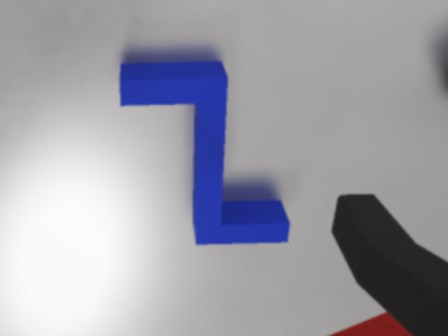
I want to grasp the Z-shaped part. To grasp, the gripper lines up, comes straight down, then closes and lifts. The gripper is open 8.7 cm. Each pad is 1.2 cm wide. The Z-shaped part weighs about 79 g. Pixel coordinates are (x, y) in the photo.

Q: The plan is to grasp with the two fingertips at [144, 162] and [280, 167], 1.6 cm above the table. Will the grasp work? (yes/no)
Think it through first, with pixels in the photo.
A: Way in: clear.
The fingers overlap it by 1.0 cm from their tips.
Width at the pads: 1.6 cm
Once gripped, the pads press on it head-on.
Weight: about 79 g
Center of mass: [208, 157], 0.4 cm horizontally from the middle of where it's gripped
The pads can hold that.
Answer: yes
